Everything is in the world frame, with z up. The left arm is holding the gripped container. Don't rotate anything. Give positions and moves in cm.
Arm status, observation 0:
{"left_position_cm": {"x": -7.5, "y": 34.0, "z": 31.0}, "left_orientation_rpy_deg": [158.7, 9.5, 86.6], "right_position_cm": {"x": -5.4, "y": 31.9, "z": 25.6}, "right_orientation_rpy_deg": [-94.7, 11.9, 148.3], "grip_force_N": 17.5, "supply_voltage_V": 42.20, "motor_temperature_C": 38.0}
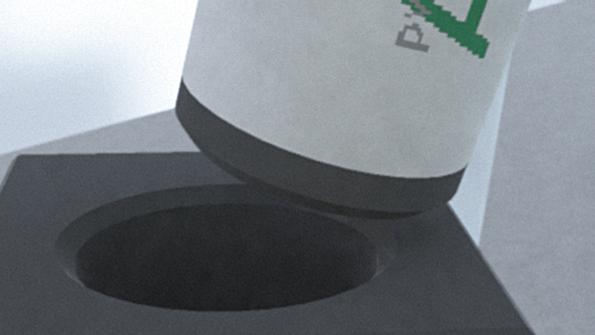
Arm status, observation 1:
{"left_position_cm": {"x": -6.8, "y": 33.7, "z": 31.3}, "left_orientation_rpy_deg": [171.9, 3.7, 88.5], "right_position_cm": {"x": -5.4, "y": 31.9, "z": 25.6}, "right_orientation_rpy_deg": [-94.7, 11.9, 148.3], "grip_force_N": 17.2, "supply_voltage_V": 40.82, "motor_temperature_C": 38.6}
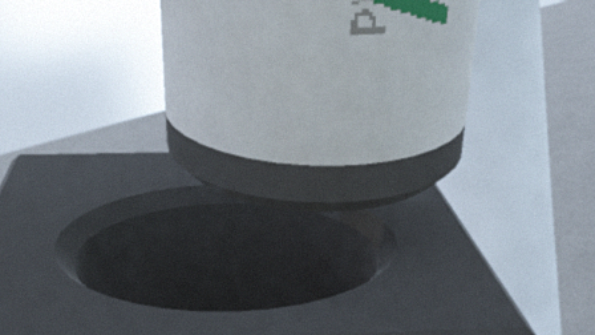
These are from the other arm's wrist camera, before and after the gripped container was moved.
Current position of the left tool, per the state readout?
{"x": -6.8, "y": 33.7, "z": 31.3}
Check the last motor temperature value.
38.6 C
